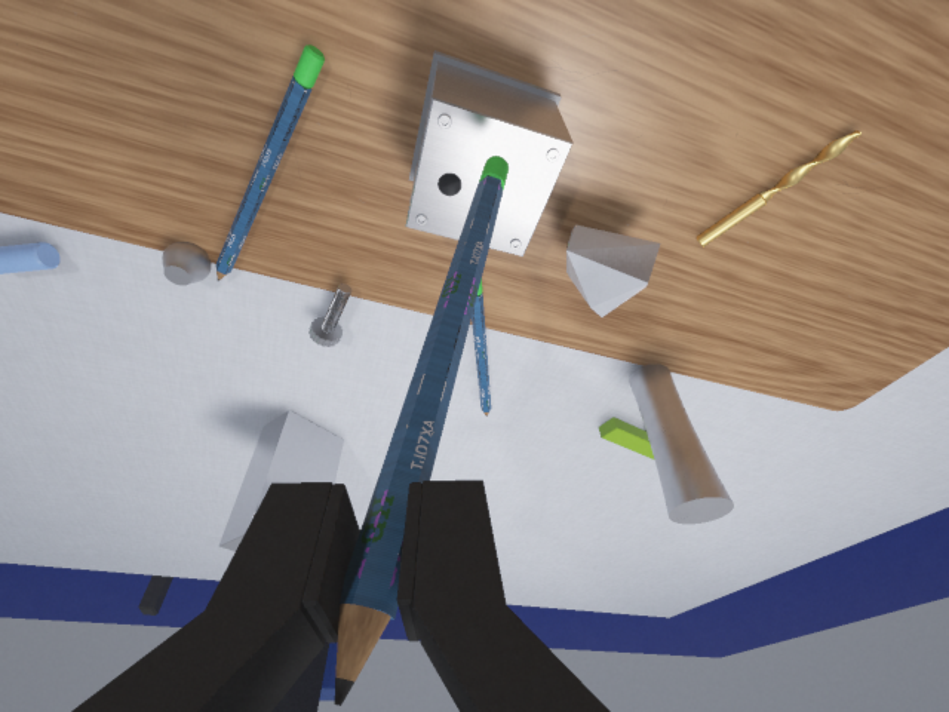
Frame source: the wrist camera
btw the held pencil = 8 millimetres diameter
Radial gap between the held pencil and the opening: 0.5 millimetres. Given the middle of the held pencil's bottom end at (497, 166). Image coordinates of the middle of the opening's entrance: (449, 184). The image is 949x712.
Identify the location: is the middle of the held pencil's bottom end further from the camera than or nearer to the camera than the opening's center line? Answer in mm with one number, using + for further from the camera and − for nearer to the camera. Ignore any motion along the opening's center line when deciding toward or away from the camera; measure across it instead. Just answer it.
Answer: -13.9

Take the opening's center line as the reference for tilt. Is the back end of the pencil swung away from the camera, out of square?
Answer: Yes

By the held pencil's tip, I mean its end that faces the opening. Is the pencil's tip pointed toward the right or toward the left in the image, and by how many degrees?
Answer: Toward the right, 11°

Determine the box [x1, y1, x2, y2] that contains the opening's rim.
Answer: [437, 172, 461, 196]

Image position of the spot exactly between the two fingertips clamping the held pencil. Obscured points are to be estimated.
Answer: (383, 506)

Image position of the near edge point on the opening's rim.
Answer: (449, 172)

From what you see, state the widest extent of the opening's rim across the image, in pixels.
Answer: 25 px

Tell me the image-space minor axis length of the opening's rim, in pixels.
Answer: 23 px

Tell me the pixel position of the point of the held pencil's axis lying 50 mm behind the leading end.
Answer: (468, 262)

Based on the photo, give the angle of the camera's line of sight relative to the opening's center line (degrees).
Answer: 25°

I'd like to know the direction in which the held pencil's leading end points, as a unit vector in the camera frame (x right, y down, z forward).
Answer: [0.17, -0.74, 0.65]

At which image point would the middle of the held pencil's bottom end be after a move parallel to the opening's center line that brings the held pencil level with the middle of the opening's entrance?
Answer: (494, 143)
